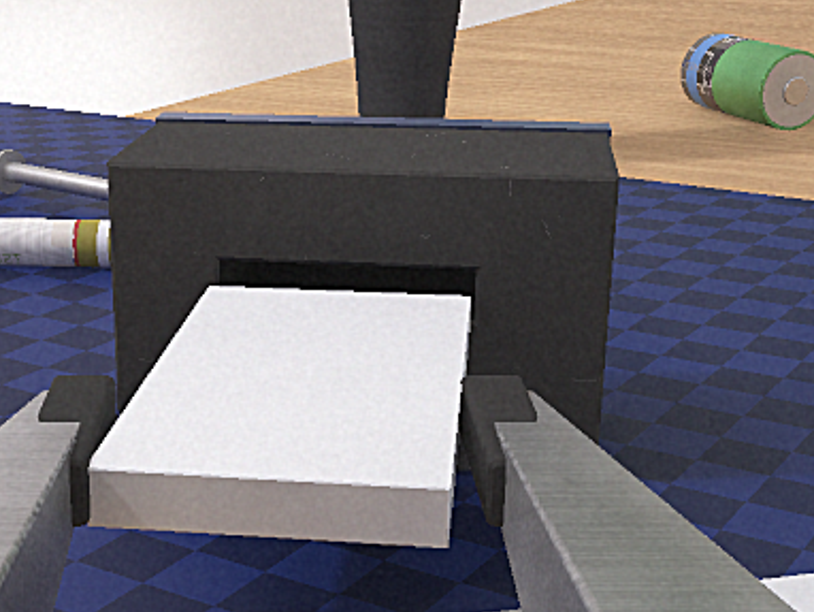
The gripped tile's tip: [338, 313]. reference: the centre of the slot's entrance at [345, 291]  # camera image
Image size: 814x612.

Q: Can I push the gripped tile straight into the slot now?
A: Yes. It's lined up and straight, so push it straight in.
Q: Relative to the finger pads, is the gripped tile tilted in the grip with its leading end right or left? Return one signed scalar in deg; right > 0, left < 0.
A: 8.2
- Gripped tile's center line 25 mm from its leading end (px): [316, 372]
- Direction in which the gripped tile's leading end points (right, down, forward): [0.14, -0.36, 0.92]
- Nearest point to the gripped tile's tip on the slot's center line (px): [337, 311]
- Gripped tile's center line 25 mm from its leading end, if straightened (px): [315, 371]
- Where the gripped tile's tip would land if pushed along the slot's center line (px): [346, 292]
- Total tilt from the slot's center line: 0.3°
